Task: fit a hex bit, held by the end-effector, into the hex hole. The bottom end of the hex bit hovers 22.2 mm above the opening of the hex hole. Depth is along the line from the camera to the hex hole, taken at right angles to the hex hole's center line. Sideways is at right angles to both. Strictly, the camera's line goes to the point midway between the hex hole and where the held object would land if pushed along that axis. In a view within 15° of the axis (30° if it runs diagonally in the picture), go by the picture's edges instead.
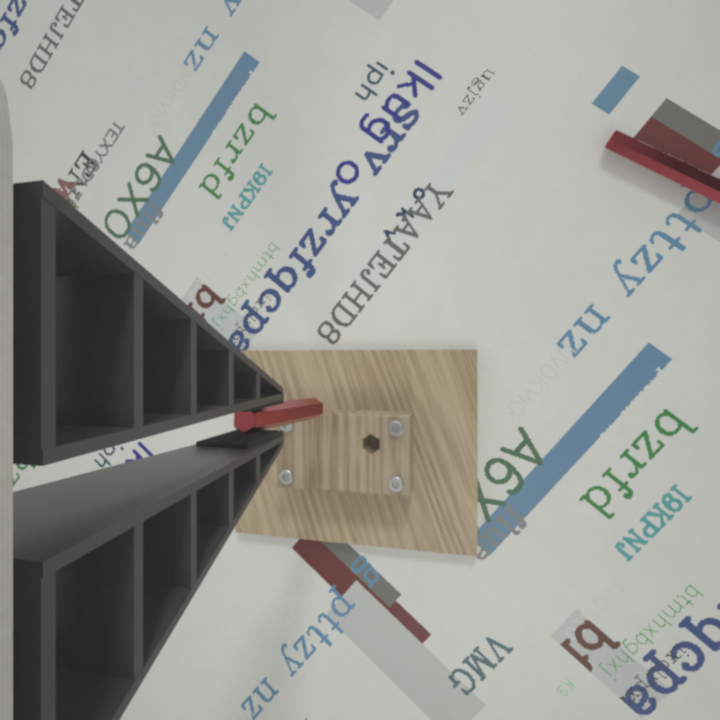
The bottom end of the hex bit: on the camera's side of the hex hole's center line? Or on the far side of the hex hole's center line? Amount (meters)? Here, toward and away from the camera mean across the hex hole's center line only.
far side, 0.007 m
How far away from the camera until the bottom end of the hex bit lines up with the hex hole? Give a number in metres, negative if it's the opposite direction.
-0.007
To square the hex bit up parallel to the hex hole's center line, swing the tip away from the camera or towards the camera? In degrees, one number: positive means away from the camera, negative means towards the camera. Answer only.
1
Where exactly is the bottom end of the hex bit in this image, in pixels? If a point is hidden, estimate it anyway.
[314, 408]
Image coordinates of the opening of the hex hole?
[371, 444]
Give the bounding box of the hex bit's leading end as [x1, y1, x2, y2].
[307, 399, 322, 416]
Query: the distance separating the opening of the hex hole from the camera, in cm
19.7 cm
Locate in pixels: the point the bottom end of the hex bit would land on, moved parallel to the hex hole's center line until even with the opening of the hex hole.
[331, 402]
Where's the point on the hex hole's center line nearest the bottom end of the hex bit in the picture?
[358, 455]
